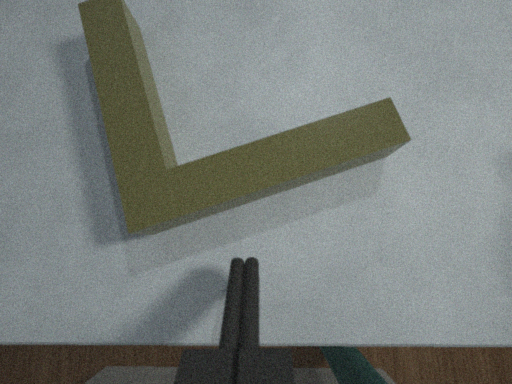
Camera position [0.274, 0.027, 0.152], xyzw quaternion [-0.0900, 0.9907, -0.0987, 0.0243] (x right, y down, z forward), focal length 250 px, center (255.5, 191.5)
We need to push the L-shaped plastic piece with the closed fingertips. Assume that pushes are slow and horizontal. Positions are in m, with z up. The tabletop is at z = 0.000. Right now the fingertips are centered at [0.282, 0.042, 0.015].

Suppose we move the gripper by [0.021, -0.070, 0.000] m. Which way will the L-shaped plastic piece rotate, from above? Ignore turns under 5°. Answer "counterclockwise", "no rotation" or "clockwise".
counterclockwise

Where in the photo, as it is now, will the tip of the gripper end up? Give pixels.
[232, 139]

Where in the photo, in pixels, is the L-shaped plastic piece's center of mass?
[202, 134]

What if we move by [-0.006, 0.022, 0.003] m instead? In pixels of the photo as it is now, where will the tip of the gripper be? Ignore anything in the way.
[247, 317]

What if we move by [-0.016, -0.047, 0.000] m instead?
[289, 188]
